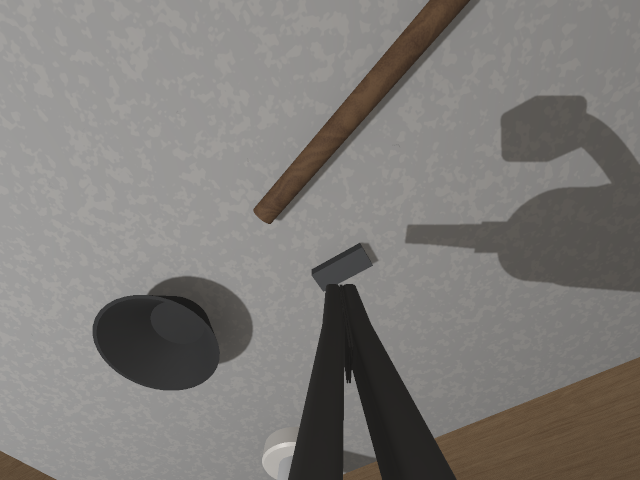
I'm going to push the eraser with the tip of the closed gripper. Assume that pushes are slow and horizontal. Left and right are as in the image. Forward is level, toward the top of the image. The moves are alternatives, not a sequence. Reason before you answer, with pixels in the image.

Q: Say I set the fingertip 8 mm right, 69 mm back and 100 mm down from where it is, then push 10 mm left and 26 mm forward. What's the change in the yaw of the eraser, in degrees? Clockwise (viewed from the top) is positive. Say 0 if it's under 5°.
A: Center of mass: (341, 267)
Path: (337, 298) to (327, 275)
Looking along the push, its line passes 15 mm left of the center of mass.
Pushing on the left turns it clockwise.
Answer: 30

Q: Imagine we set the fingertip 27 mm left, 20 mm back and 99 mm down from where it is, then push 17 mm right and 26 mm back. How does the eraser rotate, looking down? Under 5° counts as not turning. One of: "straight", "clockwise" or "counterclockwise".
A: Center of mass: (341, 267)
Path: (300, 253) to (319, 279)
Looking along the push, its line passes 25 mm right of the center of mass.
Pushing on the right turns it counterclockwise.
Answer: counterclockwise

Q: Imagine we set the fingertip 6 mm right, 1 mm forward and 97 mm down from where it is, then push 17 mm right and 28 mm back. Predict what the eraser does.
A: Center of mass: (341, 267)
Path: (338, 232) to (356, 261)
Looking along the push, its line passes 15 mm left of the center of mass.
Pushing on the left turns it clockwise.
Answer: It slides, and turns clockwise by about 35° (seen from above).
